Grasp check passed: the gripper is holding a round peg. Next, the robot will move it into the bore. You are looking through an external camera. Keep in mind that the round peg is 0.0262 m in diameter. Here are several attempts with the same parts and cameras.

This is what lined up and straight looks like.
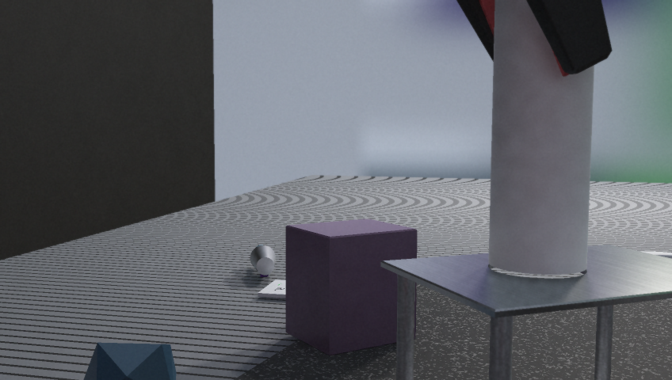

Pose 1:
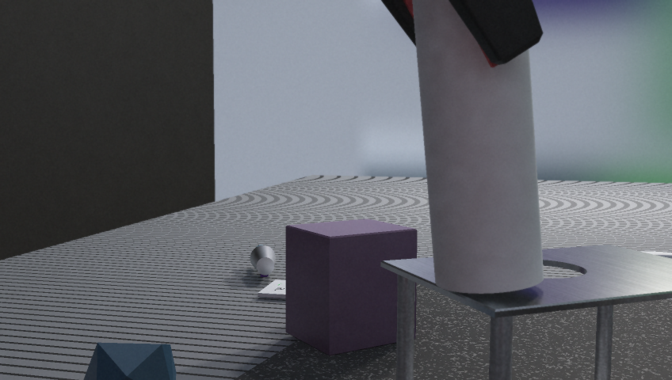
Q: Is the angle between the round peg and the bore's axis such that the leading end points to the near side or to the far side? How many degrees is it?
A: 2° to the far side
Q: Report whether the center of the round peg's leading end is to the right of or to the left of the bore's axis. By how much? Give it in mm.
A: 12.0 mm left
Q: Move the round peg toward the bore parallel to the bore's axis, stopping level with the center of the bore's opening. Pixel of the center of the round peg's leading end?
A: (488, 286)
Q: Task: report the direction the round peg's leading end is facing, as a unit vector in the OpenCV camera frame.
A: [0.09, 0.99, 0.11]

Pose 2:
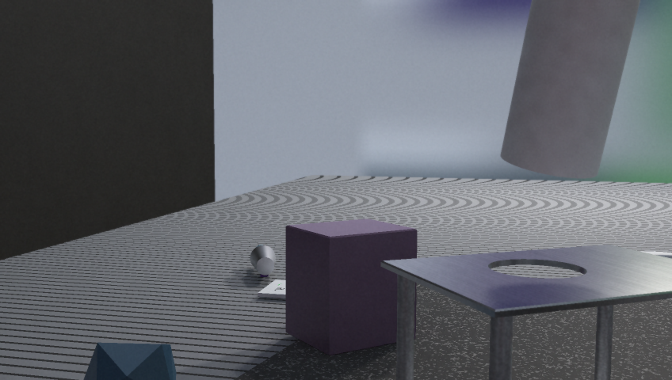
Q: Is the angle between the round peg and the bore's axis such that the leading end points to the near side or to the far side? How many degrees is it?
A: 9° to the far side
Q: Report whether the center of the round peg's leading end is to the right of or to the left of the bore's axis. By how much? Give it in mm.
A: 2.2 mm right
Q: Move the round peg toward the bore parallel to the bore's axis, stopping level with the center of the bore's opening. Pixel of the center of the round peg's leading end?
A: (545, 267)
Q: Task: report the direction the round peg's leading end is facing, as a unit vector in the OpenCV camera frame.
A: [-0.13, 0.95, 0.29]

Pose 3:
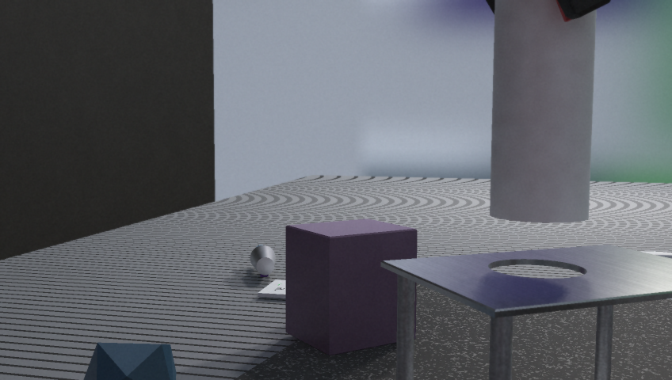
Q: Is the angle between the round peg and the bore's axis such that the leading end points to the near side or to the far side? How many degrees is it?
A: 0°
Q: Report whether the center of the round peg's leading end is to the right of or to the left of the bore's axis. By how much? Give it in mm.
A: 0.0 mm
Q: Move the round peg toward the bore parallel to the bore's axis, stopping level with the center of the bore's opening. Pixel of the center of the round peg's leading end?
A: (536, 268)
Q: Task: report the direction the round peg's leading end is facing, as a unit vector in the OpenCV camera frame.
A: [0.00, 1.00, 0.09]

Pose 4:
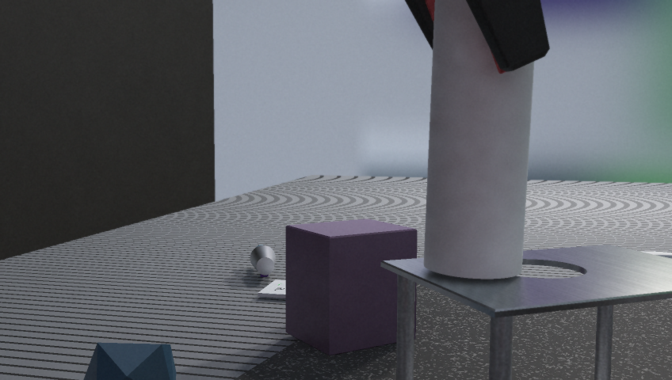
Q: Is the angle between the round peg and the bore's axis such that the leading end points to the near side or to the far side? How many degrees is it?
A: 1° to the far side
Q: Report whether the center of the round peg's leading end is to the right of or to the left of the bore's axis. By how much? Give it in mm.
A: 17.2 mm left
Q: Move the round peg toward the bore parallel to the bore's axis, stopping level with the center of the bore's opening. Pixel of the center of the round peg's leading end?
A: (472, 271)
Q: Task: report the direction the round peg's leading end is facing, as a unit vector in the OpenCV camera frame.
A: [-0.03, 0.99, 0.12]
